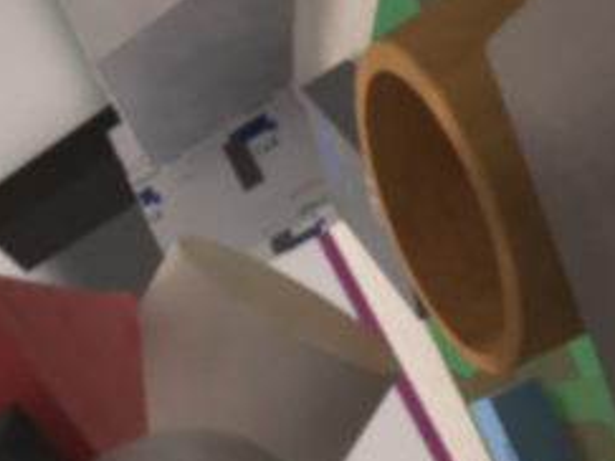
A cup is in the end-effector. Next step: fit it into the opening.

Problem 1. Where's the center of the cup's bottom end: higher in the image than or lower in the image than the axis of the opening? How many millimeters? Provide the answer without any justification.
Lower, 0.3 mm

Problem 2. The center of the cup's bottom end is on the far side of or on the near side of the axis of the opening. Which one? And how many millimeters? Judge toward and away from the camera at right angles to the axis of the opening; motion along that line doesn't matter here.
Near side, 1.3 mm

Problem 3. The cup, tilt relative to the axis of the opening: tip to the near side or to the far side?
Near side

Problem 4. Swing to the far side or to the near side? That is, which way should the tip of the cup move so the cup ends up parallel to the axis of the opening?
Far side

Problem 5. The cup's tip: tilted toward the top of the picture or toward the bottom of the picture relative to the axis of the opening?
Up

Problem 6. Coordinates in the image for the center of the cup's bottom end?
[291, 300]

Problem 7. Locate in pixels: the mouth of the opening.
[428, 223]

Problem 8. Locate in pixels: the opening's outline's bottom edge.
[482, 354]

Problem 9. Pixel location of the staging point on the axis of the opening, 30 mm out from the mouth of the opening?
[258, 316]

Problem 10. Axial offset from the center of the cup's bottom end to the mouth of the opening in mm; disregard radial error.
24.0 mm

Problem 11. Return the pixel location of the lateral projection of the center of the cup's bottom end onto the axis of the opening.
[290, 299]

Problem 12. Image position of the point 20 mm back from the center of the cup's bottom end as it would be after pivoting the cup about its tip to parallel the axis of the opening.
[187, 357]

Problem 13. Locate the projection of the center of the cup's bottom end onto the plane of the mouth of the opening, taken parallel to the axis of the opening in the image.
[431, 223]
